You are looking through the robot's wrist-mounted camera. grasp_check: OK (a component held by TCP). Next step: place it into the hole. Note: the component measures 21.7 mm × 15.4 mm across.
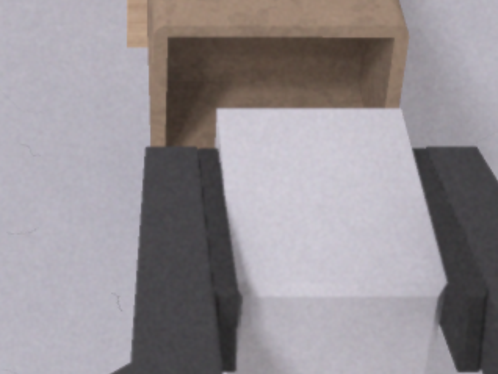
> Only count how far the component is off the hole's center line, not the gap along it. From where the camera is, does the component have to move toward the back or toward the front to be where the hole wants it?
front

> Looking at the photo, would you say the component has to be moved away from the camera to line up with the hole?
No

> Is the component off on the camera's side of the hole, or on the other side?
the other side

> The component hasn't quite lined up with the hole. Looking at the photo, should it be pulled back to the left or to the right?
It should be pulled back to the left.

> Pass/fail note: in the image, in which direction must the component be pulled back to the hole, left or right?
Left

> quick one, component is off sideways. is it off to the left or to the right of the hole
to the right
